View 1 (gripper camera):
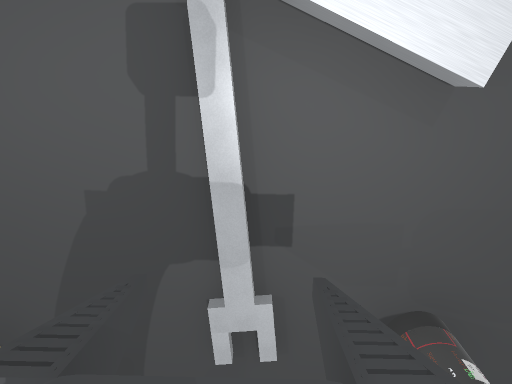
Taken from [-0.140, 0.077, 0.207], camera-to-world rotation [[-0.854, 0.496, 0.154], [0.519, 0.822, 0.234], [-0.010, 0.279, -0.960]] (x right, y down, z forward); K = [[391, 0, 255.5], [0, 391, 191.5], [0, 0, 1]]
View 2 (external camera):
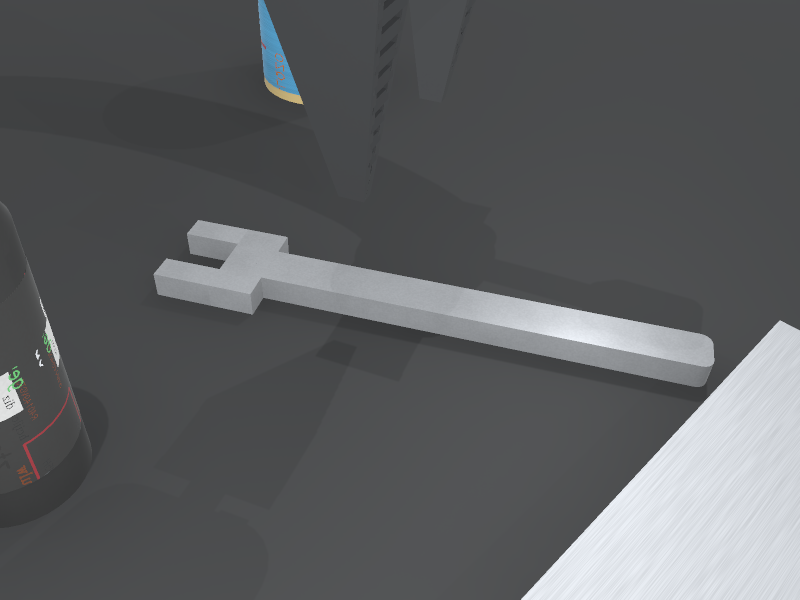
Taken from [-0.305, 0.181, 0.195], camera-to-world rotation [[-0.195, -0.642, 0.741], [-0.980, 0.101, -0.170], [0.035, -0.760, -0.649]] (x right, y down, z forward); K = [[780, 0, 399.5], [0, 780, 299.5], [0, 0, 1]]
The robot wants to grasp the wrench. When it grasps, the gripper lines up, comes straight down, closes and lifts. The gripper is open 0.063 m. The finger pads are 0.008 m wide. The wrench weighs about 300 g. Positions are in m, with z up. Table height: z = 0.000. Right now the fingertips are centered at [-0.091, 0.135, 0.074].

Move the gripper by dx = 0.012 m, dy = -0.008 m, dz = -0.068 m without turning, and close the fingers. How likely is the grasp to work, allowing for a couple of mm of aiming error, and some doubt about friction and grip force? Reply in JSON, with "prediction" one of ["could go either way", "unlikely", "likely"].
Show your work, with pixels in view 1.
Open fingertips: [156, 219] and [270, 221]
Their height above the table: 0.005 m
Way in: clear.
The fingers overlap it by 0.005 m from their tips.
Width at the pads: 0.017 m
Once gripped, the pads press on it head-on.
Weight: about 300 g
Center of mass: [230, 216], 0.003 m horizontally from the middle of where it's gripped
The pads can hold that.
Answer: {"prediction": "likely"}
